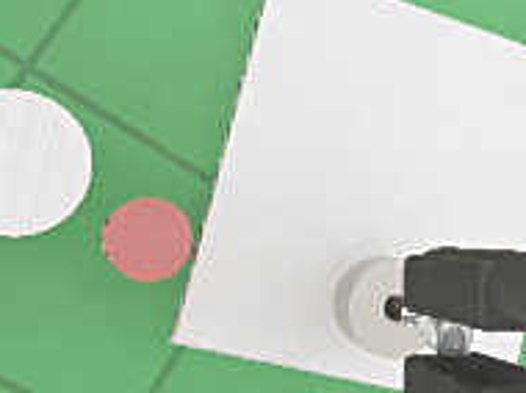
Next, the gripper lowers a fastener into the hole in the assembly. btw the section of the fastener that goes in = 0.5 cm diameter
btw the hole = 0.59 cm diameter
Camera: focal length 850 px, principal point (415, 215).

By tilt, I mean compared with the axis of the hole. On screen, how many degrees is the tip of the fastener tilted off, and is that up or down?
5°, up
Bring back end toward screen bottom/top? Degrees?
Toward screen top, 5°
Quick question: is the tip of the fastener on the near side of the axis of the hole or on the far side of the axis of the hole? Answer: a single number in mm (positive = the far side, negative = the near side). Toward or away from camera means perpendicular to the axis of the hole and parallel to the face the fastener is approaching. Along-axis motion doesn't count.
-1.1
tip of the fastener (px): (412, 314)
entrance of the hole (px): (398, 308)
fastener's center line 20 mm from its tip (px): (449, 335)
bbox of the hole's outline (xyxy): [384, 294, 411, 322]
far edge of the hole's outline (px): (410, 312)
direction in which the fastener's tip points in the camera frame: [-0.33, -0.07, 0.94]
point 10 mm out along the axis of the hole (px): (413, 313)
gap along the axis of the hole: 12.3 mm
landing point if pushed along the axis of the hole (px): (392, 309)
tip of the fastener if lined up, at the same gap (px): (417, 314)
